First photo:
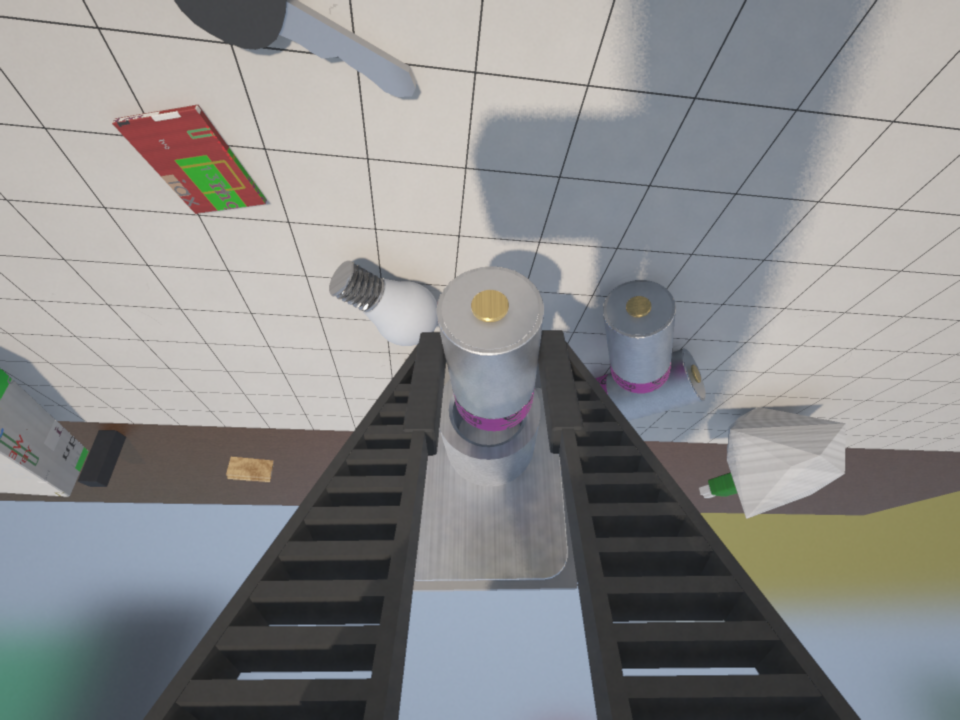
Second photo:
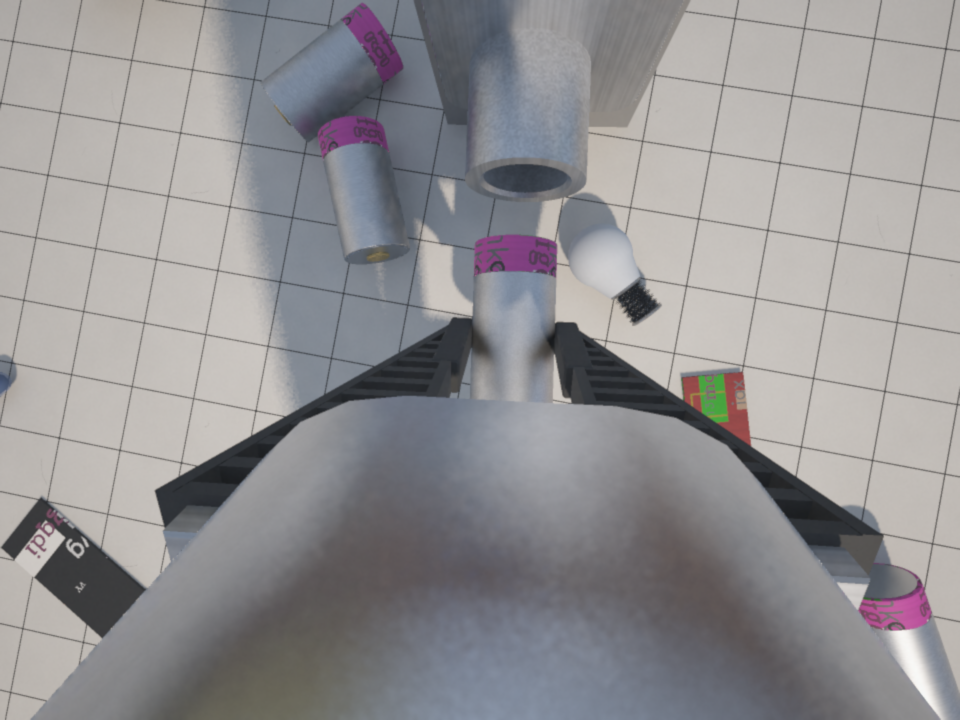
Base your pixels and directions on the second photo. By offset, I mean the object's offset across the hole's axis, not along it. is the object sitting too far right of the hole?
no
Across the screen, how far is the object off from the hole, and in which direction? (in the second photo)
2 mm to the left
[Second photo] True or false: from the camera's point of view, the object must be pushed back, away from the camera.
True
